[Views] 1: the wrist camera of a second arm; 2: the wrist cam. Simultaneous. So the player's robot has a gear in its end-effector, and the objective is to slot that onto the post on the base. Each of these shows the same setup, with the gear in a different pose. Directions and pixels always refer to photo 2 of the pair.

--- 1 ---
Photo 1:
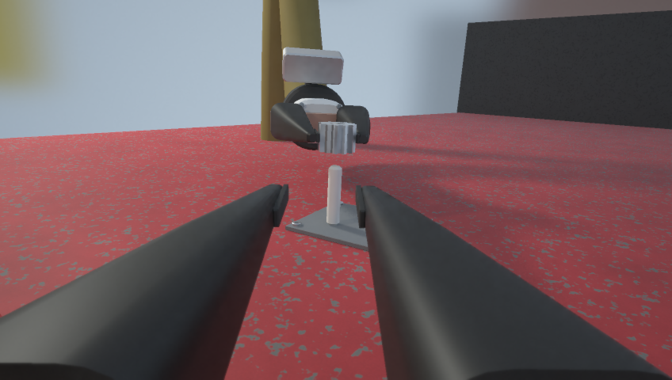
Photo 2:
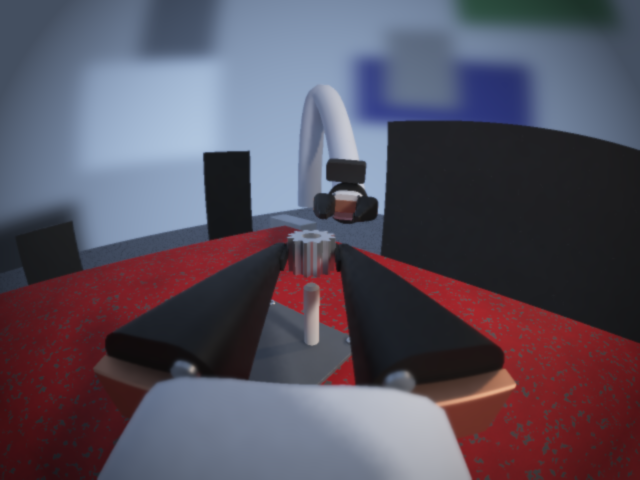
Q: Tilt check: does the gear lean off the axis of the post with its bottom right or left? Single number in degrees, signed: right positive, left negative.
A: 0

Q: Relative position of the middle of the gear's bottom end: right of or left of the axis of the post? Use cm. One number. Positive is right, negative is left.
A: 0.00

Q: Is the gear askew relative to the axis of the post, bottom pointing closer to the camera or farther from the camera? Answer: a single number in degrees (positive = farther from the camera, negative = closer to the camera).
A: 0

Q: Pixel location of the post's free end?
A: (311, 284)

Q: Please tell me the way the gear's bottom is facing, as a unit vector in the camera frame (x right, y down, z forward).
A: [-0.01, 0.95, 0.32]

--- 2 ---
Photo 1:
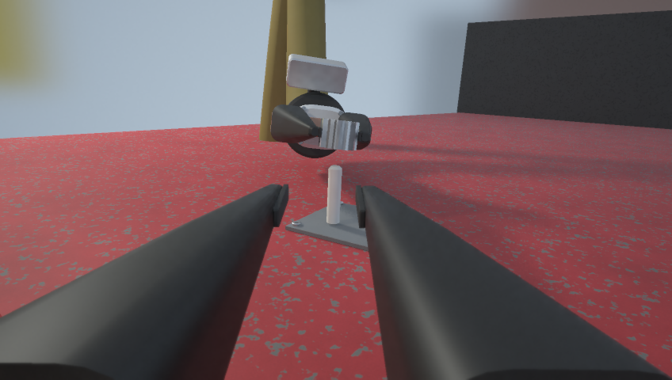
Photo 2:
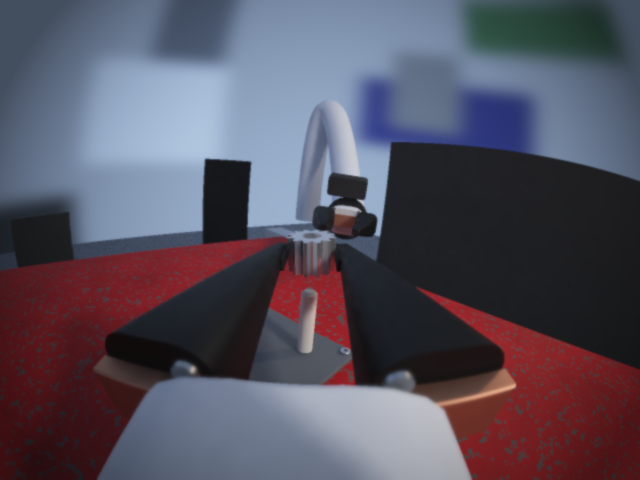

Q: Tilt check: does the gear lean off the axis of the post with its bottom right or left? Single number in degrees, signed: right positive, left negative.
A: 5

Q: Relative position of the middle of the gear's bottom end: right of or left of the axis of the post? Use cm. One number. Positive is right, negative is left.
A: -0.02

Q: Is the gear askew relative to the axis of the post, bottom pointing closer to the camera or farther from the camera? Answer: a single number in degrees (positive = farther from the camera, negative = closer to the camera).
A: 4

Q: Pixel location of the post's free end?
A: (309, 290)

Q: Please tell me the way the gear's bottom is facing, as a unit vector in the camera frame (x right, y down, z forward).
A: [-0.01, 0.95, 0.32]
